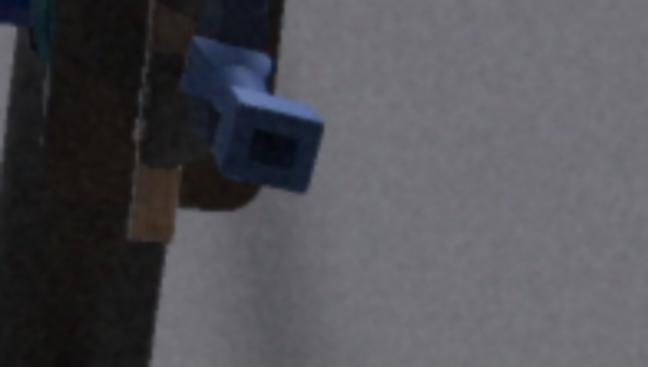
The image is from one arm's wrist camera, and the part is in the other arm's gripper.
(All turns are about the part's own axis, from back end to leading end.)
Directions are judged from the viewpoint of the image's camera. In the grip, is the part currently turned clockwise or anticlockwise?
Clockwise
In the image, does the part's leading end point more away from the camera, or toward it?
Toward
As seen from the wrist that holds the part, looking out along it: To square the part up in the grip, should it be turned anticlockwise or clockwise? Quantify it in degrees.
Clockwise, 8 degrees
